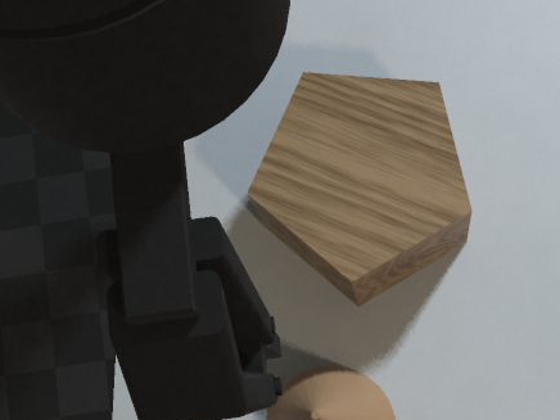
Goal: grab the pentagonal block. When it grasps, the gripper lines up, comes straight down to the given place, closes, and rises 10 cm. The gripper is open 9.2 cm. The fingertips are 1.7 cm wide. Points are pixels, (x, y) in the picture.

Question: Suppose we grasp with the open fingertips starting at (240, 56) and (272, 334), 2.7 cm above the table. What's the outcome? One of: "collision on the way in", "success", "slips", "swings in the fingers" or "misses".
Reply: slips
